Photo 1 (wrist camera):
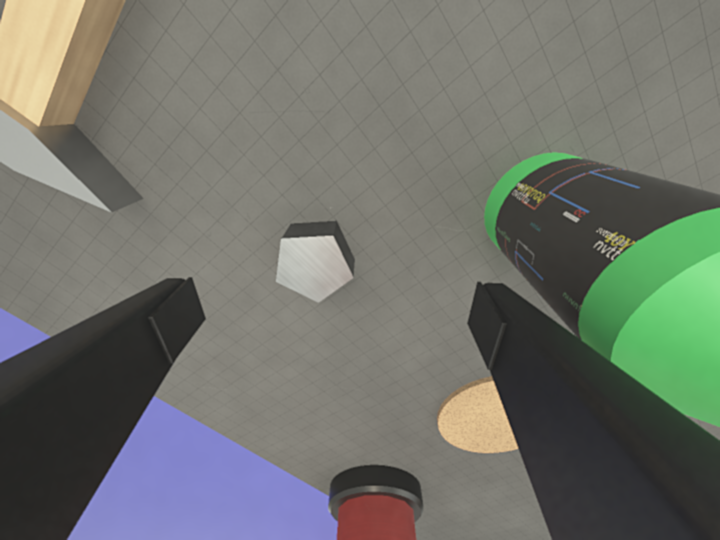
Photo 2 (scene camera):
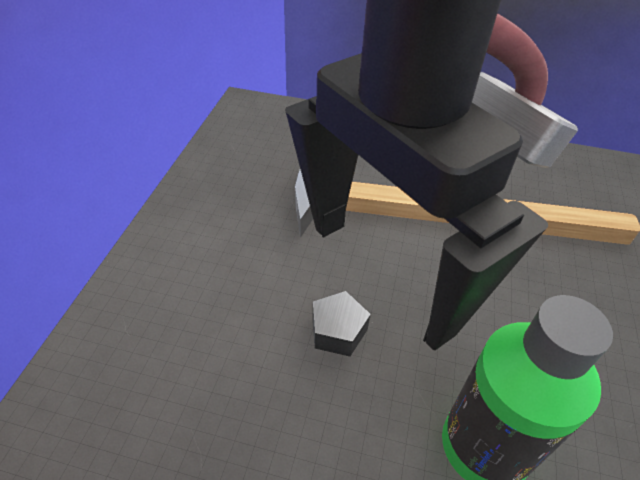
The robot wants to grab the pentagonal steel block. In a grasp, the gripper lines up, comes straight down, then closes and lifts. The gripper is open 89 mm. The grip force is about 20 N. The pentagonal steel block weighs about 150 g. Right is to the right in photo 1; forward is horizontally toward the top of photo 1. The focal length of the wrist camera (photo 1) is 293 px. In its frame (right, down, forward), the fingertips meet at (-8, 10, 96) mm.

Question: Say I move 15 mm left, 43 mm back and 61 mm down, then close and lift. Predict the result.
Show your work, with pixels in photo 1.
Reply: Open fingertips: (247, 297) and (399, 299)
Their height above the table: 4 mm
Way in: clear.
The fingers overlap it by 15 mm from their tips.
They only catch its edge, so the first finger pushes it aside.
Answer: A finger catches its edge, and pushes it aside.
